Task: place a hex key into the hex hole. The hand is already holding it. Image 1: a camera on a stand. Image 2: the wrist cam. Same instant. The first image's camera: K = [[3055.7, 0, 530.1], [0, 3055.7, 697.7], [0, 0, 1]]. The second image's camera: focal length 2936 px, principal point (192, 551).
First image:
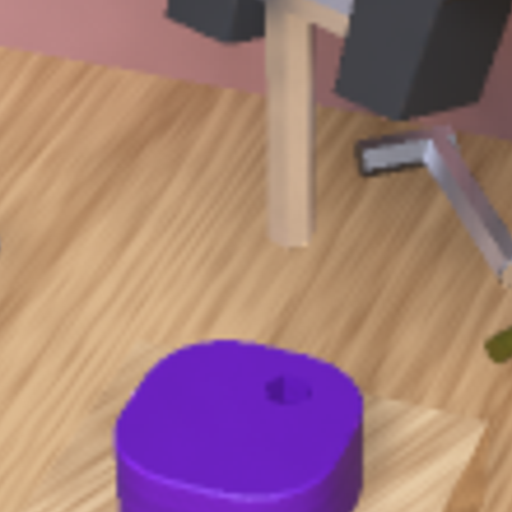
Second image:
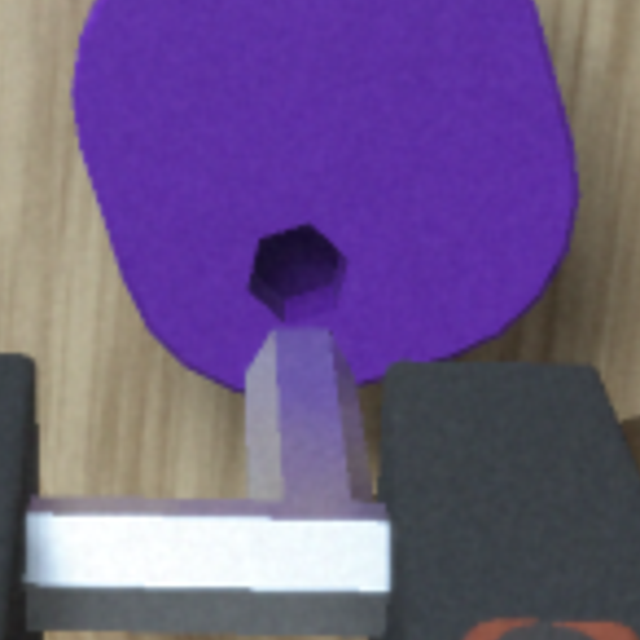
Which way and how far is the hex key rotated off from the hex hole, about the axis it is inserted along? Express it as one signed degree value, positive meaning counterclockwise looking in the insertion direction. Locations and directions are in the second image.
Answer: -18°
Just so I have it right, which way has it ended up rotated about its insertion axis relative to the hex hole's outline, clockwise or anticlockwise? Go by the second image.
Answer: Clockwise
